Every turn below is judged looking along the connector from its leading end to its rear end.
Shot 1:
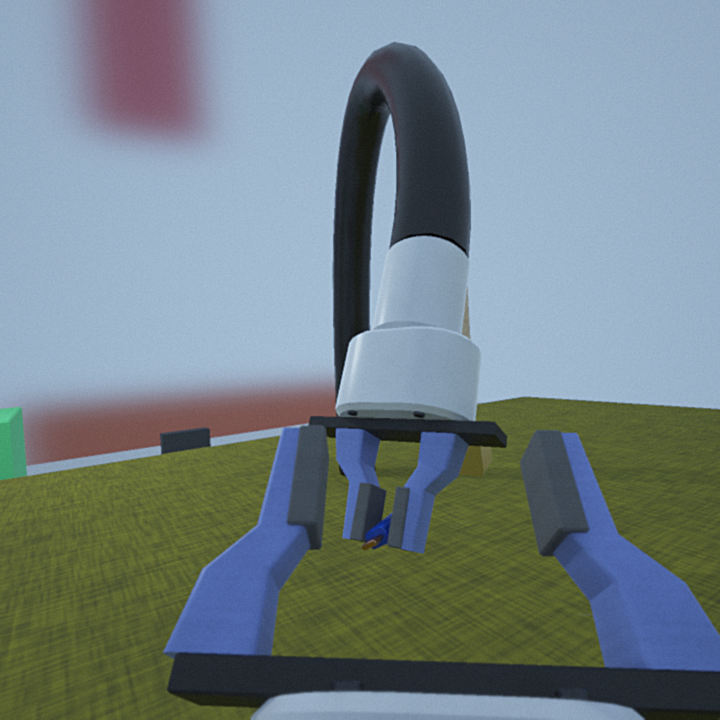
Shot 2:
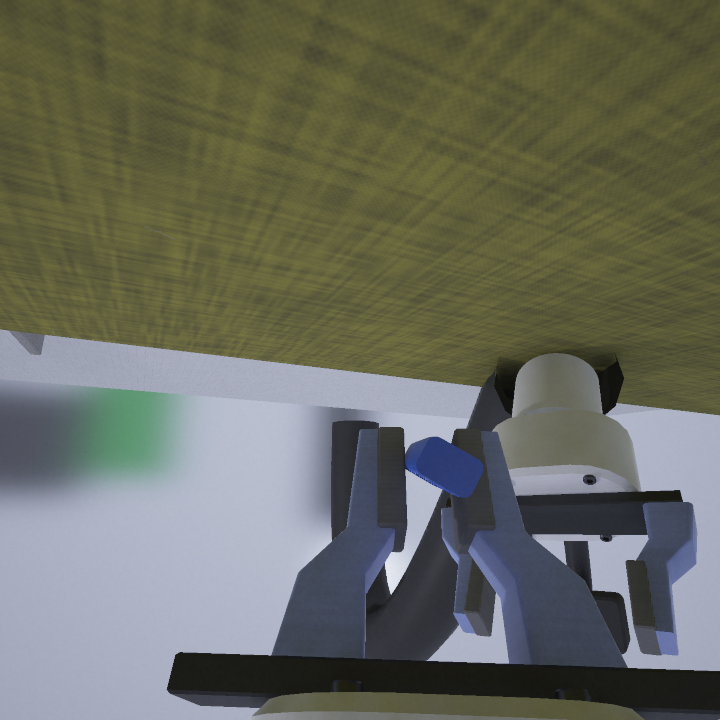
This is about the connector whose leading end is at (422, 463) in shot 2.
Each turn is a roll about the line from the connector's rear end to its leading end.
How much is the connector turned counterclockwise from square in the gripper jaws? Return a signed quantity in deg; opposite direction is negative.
29

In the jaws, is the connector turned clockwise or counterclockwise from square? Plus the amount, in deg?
29° counterclockwise
